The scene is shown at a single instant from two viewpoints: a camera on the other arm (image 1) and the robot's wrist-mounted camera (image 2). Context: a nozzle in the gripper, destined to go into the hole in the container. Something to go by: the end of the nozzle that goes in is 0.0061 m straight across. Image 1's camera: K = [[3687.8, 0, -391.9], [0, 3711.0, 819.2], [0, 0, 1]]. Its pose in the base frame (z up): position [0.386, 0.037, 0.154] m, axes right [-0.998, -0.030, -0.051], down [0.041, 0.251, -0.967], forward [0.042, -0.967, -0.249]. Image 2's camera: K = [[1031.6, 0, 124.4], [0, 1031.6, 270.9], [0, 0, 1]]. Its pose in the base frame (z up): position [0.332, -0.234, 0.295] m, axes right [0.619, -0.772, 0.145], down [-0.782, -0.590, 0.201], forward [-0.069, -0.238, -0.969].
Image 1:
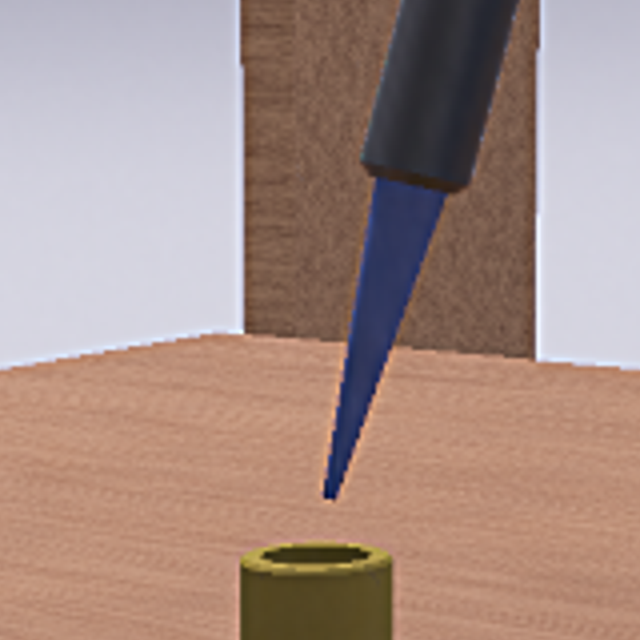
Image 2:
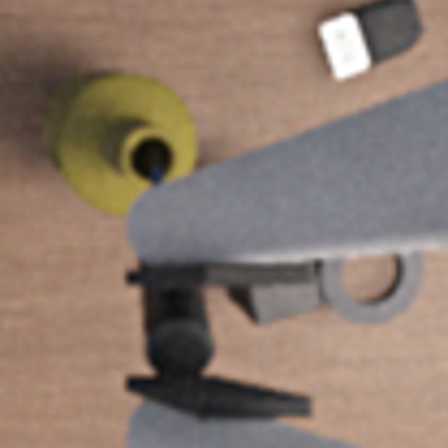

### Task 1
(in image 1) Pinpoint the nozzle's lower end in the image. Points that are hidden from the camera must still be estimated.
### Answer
[329, 498]
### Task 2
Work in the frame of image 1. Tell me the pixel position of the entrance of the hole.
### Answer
[315, 555]
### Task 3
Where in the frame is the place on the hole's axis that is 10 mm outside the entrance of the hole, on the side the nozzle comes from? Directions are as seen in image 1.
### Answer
[315, 437]
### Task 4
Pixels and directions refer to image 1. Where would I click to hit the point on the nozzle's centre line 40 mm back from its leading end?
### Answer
[453, 24]
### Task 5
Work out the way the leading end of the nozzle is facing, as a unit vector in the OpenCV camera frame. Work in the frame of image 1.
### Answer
[-0.22, 0.96, 0.19]
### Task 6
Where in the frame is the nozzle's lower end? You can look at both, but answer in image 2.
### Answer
[155, 168]
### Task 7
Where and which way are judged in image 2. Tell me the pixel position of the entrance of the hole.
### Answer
[151, 158]
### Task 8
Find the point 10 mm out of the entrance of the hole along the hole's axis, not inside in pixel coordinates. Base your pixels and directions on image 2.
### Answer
[161, 163]
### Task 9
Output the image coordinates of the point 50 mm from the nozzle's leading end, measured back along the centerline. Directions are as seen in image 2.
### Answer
[170, 285]
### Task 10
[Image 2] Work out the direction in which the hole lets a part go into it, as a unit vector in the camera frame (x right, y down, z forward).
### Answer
[-0.15, -0.20, 0.97]
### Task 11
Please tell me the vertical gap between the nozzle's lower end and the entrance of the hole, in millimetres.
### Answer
4.6 mm
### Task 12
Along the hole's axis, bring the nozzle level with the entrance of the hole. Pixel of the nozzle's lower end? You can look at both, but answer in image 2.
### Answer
[151, 166]
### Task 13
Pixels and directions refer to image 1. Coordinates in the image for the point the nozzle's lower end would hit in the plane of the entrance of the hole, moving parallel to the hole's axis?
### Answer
[329, 552]
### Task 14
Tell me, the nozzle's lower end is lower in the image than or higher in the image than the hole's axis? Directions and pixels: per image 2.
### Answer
Lower
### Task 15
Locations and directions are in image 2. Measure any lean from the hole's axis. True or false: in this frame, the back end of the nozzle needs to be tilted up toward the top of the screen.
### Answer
True
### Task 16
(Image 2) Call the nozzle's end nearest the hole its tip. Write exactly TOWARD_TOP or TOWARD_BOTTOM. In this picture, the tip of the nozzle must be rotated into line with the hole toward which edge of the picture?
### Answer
TOWARD_BOTTOM
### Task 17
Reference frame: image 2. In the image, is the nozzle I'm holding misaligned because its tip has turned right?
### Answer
Yes
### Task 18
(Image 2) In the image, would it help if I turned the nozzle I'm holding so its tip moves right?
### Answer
No
